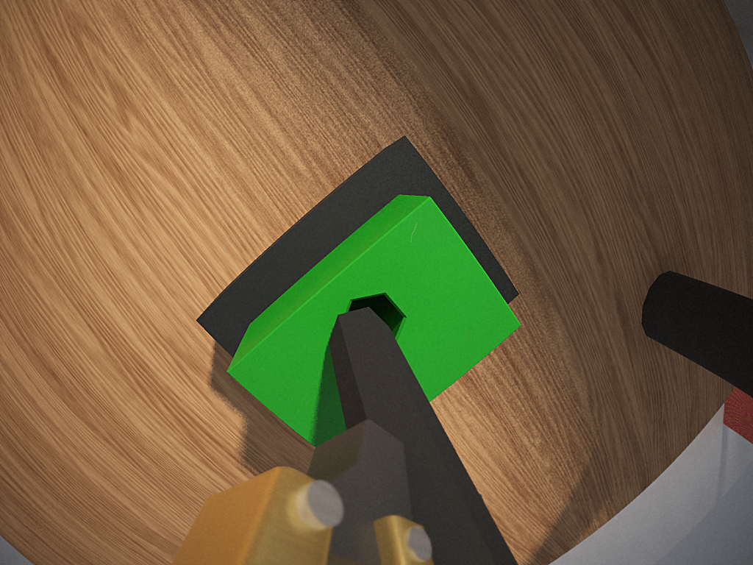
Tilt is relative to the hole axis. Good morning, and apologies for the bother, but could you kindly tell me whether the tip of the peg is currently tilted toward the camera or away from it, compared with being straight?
Toward
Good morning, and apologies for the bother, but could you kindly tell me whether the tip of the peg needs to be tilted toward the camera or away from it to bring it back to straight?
Away
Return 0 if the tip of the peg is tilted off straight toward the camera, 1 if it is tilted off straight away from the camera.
0
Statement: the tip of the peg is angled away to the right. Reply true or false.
false
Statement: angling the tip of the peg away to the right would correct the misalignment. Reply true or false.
true
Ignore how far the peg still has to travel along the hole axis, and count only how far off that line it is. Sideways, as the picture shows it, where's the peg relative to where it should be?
Too far left
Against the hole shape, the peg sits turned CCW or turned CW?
CCW
